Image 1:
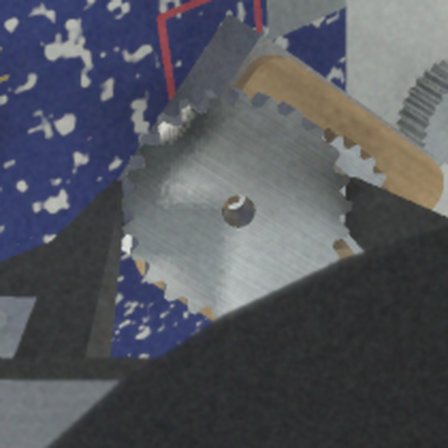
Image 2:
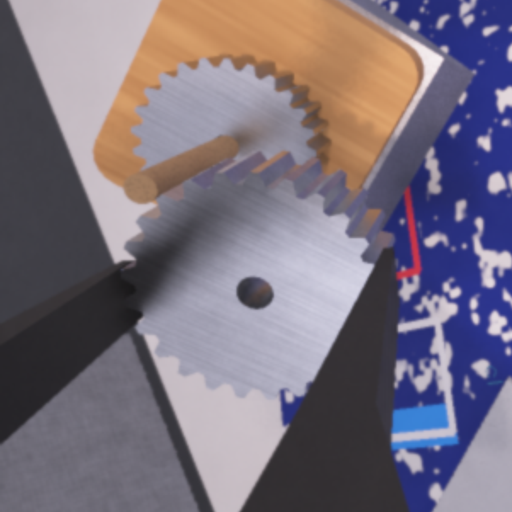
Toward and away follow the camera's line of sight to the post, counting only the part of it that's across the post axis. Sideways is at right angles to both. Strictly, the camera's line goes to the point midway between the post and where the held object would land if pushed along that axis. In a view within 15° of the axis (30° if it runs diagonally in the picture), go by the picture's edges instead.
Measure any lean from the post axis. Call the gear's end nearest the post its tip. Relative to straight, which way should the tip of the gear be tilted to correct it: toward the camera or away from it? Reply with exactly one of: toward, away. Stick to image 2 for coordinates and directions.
away
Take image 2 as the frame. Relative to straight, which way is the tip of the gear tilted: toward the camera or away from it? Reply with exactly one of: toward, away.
toward
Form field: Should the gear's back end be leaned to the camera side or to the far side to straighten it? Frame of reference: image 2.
The back end should be leaned 2° to the camera side.
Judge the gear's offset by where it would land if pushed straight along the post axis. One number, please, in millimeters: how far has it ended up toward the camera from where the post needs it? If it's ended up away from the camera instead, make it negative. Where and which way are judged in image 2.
+13.8 mm
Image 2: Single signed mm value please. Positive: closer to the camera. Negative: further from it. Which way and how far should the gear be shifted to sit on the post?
-13.8
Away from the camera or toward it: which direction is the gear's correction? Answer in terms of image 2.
Away from the camera.
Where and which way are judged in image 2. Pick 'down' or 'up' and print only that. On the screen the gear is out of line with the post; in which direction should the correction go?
up
